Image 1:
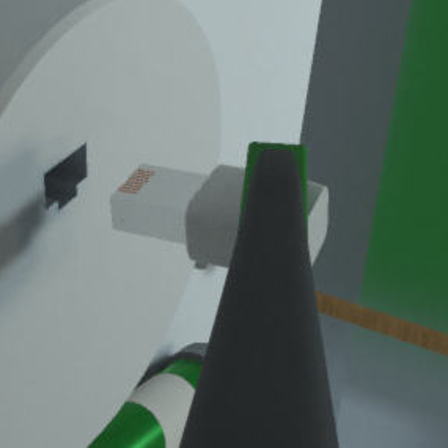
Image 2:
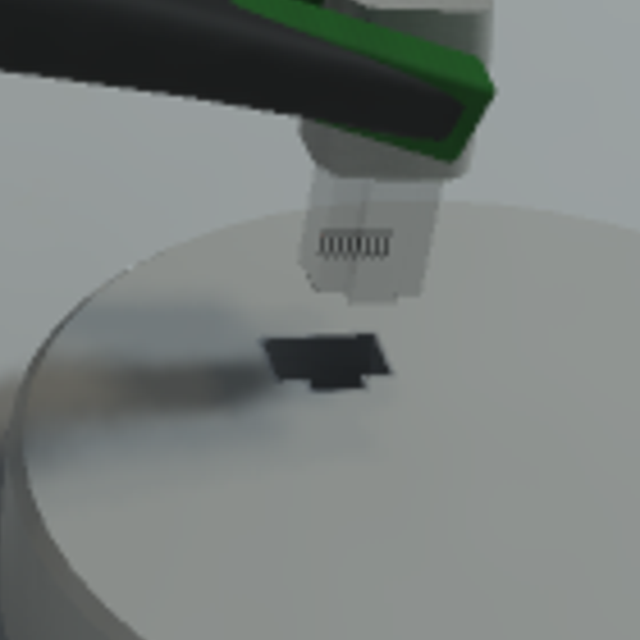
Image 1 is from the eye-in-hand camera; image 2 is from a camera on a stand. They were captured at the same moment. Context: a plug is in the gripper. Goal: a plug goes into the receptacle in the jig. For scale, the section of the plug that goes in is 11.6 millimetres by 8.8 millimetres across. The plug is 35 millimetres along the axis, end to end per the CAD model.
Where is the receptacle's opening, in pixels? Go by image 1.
(66, 175)

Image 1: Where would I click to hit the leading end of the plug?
(126, 195)

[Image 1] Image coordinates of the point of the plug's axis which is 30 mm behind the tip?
(288, 226)

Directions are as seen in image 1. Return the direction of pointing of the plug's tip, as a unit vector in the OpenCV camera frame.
[-0.94, -0.11, 0.32]

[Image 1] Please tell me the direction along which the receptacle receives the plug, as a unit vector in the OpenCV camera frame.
[-0.91, -0.19, 0.37]

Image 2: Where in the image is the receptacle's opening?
(325, 357)

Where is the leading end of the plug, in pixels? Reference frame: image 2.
(359, 277)

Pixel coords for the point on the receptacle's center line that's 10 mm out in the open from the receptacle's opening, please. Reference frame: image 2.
(334, 279)

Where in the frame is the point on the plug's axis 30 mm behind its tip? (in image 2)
(406, 25)

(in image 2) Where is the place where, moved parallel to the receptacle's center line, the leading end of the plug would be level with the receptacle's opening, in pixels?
(348, 366)

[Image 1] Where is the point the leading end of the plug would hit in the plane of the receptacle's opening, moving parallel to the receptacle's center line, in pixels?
(73, 178)

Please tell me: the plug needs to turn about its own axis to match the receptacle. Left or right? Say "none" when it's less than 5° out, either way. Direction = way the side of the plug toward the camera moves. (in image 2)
none

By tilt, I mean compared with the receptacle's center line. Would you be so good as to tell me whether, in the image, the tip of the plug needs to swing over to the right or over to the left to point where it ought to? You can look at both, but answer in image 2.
It needs to swing 3.3° over to the right.

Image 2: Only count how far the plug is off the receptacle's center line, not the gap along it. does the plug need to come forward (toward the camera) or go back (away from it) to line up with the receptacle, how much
back, 1.1 mm

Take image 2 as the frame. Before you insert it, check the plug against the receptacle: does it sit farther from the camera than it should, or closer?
Closer

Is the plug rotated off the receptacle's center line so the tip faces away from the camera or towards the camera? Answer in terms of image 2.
Towards

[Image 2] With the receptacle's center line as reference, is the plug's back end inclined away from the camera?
Yes

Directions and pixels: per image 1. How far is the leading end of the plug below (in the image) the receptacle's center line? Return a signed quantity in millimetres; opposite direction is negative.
0.1
